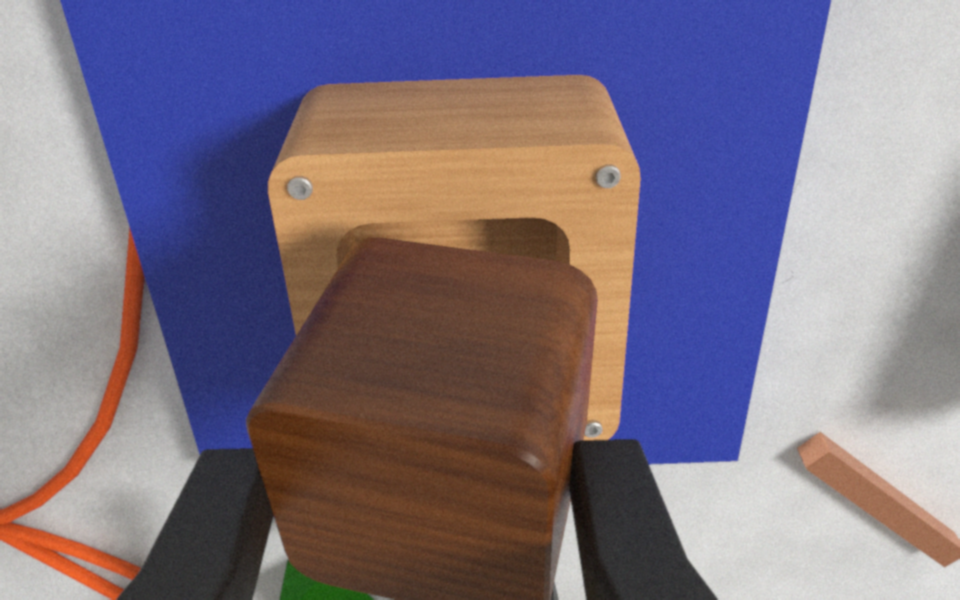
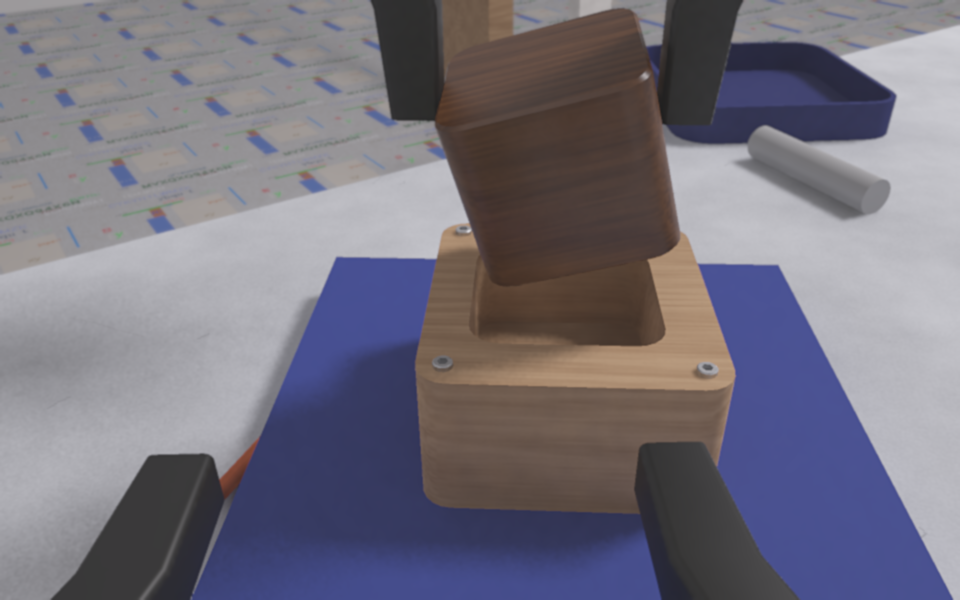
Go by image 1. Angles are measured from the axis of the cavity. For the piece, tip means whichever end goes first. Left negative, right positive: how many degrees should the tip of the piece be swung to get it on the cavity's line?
-15.5°
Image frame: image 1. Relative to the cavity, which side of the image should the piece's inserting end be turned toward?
Left
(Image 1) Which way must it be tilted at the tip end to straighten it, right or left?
left
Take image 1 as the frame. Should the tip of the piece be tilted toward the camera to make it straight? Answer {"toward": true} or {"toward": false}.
{"toward": false}
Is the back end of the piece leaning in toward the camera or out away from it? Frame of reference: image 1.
away
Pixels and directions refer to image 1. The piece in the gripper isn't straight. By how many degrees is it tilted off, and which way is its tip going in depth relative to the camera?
6.2°, tip toward the camera
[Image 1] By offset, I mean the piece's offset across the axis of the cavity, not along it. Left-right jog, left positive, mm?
2.6 mm
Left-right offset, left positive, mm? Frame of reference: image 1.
-2.6 mm
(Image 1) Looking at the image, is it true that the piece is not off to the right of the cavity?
No
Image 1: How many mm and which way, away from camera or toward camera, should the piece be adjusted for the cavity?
5.4 mm away from the camera.
